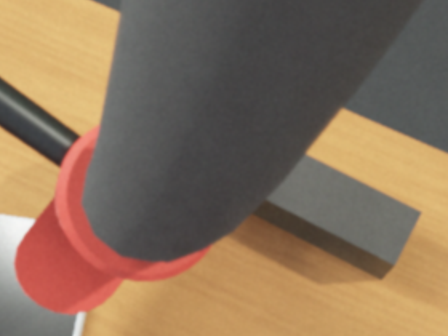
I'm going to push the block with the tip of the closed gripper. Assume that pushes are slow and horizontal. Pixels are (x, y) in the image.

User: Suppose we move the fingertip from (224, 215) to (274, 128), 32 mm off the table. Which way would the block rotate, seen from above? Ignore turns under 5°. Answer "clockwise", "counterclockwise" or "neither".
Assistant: clockwise
